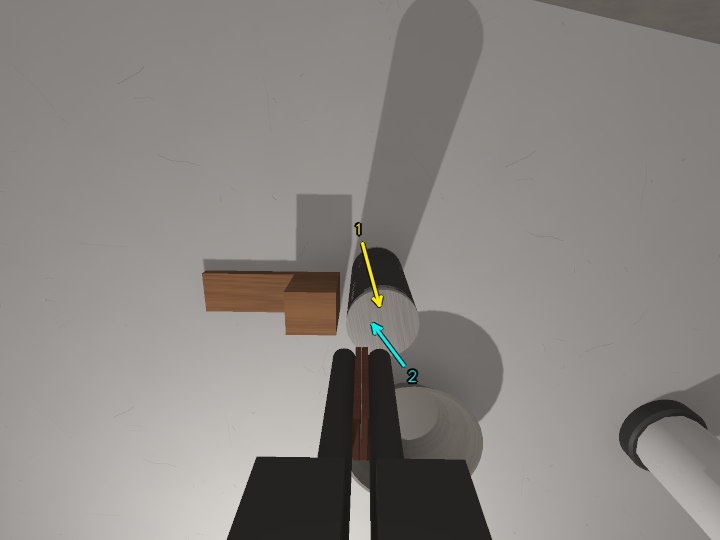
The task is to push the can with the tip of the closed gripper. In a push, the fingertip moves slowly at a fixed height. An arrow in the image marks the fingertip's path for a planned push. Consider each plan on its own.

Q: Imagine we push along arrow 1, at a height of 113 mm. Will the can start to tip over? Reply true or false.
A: true

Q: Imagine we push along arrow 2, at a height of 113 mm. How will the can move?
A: It starts to tip over.

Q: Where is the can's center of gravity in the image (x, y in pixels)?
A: (379, 292)
